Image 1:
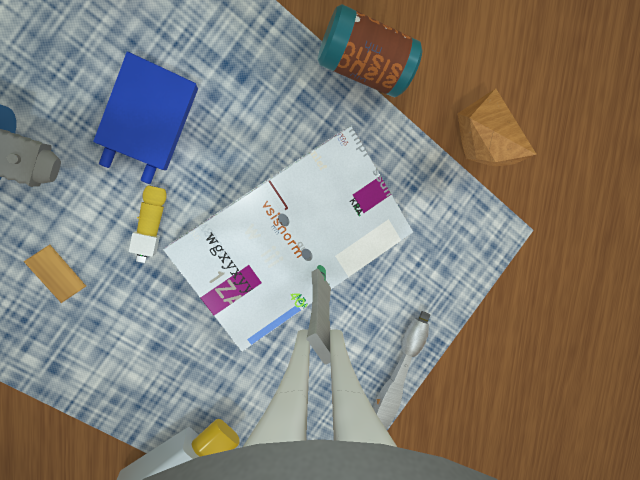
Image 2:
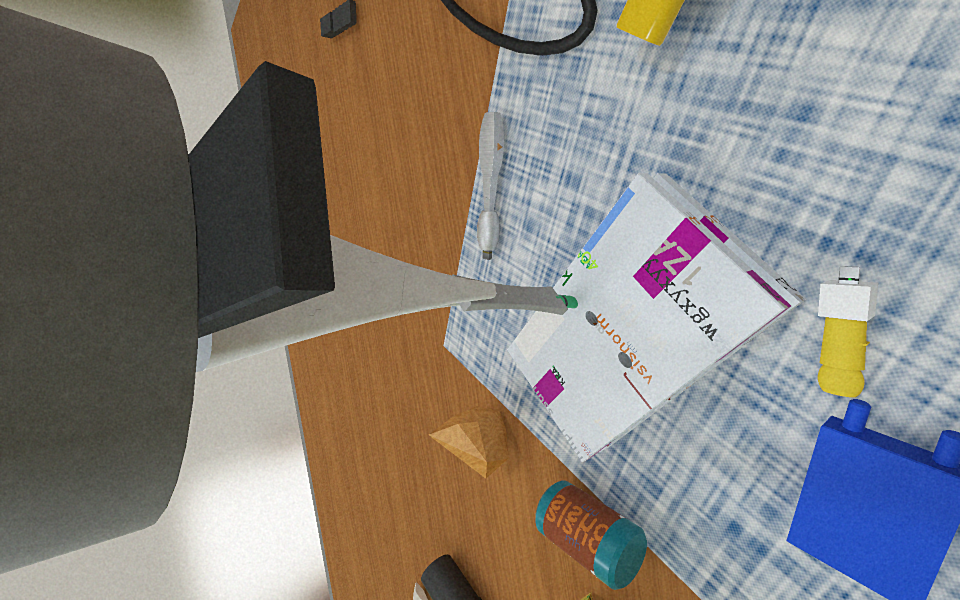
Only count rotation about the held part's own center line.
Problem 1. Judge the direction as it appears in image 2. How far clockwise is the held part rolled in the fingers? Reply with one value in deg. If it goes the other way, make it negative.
-31

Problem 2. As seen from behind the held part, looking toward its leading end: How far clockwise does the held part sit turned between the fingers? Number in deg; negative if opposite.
-31

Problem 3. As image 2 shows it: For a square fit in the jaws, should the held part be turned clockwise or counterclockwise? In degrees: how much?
Clockwise, 31 degrees

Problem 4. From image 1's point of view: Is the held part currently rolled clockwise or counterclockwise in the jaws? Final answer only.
Counterclockwise
